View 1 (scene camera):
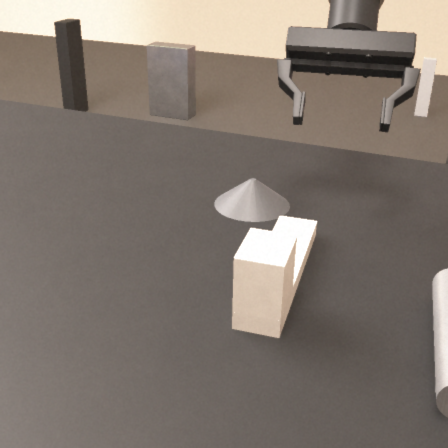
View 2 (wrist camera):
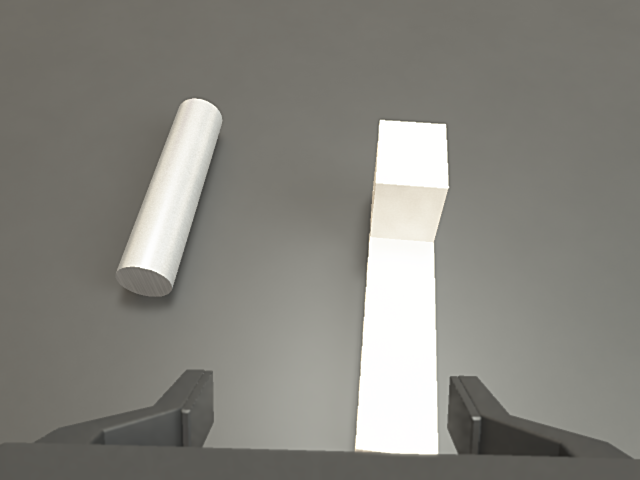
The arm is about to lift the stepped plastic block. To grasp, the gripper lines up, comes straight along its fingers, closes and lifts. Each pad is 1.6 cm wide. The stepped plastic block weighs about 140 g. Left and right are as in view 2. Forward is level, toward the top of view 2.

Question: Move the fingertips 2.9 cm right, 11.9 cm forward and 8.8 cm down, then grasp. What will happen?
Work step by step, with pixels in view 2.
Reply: Open fingertips: (319, 241) and (441, 243)
Their height above the table: 1.6 cm
Way in: clear.
The fingers overlap it by 0.6 cm from their tips.
Width at the pads: 3.4 cm
Once gripped, the pads press on it head-on.
Weight: about 140 g
Center of mass: (402, 244)
The pads can hold that.
Answer: It's held firmly, and lifts cleanly.
